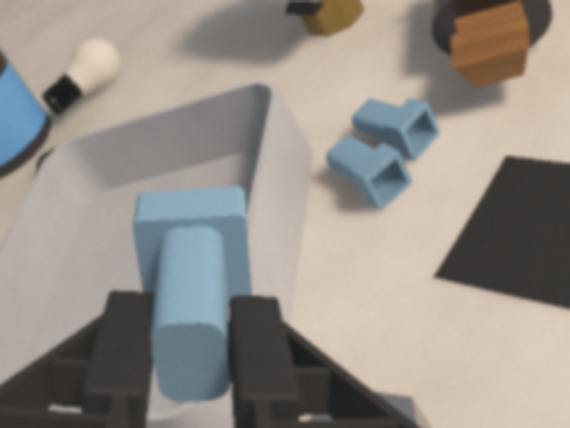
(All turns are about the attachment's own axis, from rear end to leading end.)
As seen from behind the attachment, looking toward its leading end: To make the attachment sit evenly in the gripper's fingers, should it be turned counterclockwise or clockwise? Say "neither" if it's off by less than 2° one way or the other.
clockwise
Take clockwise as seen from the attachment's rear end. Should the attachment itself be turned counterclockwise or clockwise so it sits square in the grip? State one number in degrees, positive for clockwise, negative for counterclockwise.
7
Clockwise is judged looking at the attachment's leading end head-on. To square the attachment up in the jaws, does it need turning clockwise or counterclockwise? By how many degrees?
7° counterclockwise
